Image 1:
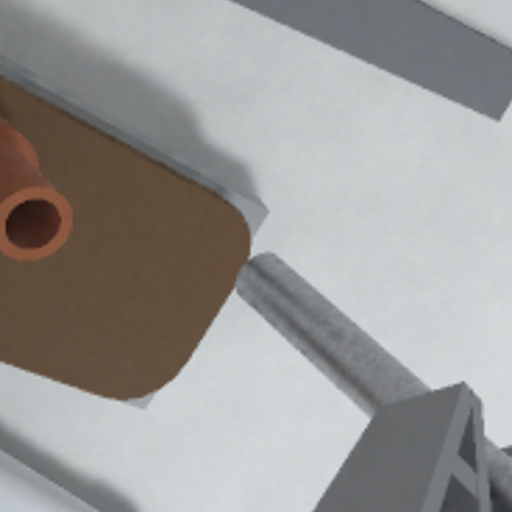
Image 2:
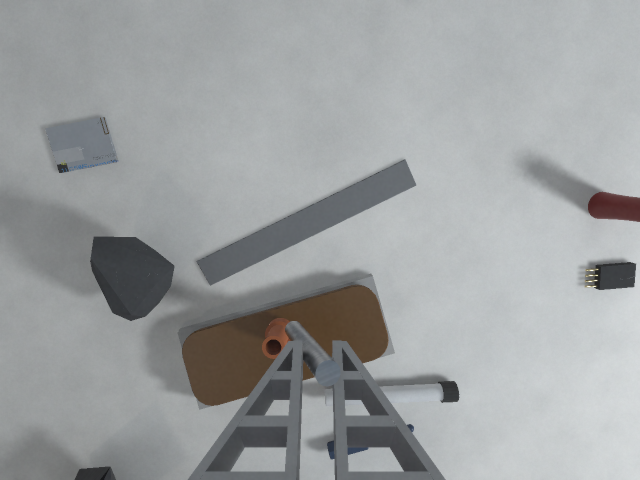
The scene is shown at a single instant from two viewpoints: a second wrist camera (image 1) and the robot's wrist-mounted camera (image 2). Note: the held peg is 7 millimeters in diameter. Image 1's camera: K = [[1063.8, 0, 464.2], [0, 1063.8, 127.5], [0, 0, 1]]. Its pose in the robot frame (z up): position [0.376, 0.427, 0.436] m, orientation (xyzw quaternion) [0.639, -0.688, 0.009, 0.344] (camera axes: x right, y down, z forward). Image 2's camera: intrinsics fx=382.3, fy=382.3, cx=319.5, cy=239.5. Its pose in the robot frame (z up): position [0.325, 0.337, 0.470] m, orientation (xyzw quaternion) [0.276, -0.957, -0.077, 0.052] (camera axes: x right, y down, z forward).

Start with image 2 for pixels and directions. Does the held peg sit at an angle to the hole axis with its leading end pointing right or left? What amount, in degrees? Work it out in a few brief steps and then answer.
Leading end at (293, 329)
50 mm back along its center line: (326, 370)
If it were straight, that would be at (281, 371)
The difference has a component of 44.4 px right
At about 3.69 px/mm, that's 44.4 / 3.69 = 12.0 mm
Its rear end leans asin(12.0 / 50) = 14° that way, so its leading end points left
So: 14 degrees left
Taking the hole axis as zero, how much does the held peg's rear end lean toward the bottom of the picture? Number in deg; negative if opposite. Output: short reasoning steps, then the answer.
Leading end at (293, 329)
50 mm back along its center line: (326, 370)
If it were straight, that would be at (281, 371)
The difference has a component of 0.9 px toward the bottom of the picture
At about 3.7 px/mm, that's 0.9 / 3.7 = 0.2 mm
Its rear end leans asin(0.2 / 50) = 0° that way
So: 0
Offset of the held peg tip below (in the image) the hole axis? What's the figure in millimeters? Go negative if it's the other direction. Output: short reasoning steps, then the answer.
Leading end at (293, 329), hole at (273, 347)
Gap along the axis ≈ 31.3 mm
Pushed straight in, it lands at (297, 314)
Its miss has a component of 32.5 px toward the top of the picture
Scale that way ≈ 2.08 px/mm
Offset = 32.5 / 2.08 = 15.6 mm
So: -15.6
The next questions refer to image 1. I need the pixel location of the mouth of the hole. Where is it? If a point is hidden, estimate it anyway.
(33, 224)
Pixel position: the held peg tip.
(258, 275)
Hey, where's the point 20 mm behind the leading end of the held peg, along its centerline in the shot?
(353, 361)
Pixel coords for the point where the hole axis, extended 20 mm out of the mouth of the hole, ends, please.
(78, 277)
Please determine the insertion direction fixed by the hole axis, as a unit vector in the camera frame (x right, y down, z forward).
[-0.59, -0.27, 0.76]
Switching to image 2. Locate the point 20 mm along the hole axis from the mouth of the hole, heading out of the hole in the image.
(267, 360)
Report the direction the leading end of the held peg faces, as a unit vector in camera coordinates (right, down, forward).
[-0.24, 0.00, 0.97]
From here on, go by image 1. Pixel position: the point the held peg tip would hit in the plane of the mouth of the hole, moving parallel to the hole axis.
(166, 198)
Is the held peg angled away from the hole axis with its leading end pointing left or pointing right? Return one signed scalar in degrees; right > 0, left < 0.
-7
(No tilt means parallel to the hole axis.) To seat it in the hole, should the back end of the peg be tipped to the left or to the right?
left
